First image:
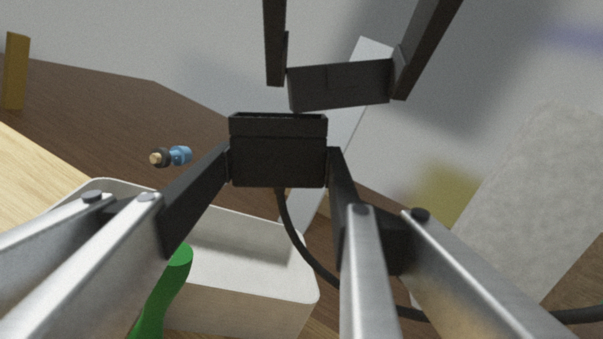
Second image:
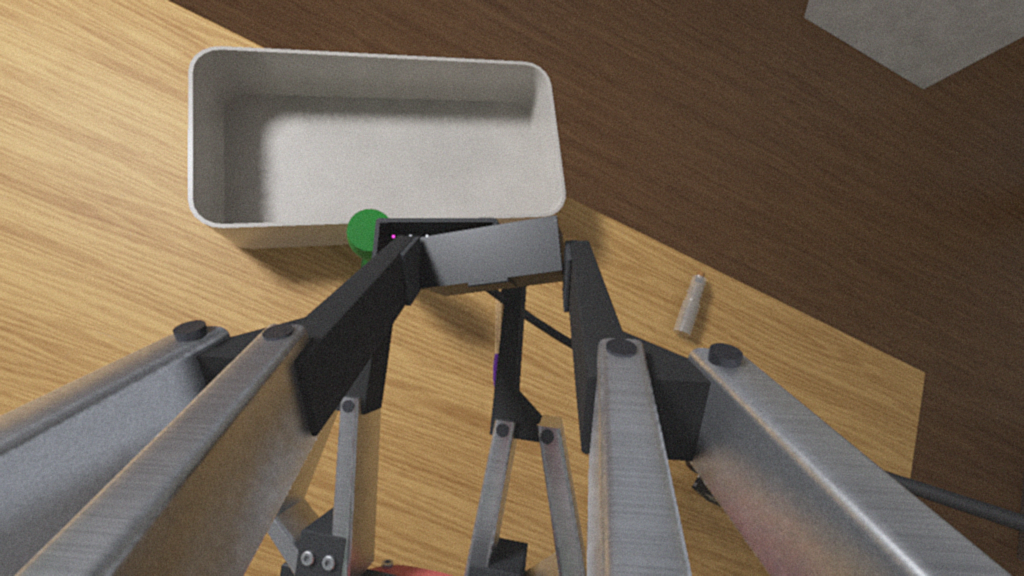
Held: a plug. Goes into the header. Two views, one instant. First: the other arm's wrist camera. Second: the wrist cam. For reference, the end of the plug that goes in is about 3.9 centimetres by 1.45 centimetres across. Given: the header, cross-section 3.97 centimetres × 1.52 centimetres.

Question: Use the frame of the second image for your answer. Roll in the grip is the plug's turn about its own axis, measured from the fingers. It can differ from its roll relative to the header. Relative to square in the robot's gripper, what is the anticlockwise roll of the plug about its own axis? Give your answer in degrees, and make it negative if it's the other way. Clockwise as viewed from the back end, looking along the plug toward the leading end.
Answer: +7
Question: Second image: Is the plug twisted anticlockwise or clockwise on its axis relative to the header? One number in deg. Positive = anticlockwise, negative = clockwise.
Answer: +7
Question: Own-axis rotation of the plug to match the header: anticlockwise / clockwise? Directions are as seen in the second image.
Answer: Clockwise
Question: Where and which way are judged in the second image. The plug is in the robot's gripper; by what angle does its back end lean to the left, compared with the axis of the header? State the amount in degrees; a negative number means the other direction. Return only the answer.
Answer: +7
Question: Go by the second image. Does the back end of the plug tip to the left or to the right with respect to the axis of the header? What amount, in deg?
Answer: Left, 7 degrees
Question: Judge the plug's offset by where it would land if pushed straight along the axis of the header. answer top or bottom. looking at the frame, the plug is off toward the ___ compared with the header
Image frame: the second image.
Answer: bottom
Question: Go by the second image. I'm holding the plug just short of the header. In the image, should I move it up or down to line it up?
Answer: up
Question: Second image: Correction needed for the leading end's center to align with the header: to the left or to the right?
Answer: Left
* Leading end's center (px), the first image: [337, 106]
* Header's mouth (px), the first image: [279, 115]
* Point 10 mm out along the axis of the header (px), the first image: [279, 92]
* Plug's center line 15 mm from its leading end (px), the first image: [335, 68]
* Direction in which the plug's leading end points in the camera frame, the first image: [0.09, 0.94, 0.32]
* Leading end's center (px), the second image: [502, 266]
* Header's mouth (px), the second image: [433, 244]
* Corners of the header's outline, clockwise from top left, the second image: [379, 222], [493, 222], [490, 267], [375, 265]
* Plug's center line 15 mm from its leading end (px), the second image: [487, 254]
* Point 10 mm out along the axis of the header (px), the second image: [423, 235]
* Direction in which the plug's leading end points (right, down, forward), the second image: [0.27, 0.17, 0.95]
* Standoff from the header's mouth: 5 mm
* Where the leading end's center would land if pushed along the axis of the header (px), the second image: [505, 269]
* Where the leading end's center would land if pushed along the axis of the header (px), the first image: [336, 119]
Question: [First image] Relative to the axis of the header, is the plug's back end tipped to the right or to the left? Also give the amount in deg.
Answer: Left, 7 degrees
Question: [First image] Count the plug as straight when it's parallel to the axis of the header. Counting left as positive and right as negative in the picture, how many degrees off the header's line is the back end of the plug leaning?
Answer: 7°
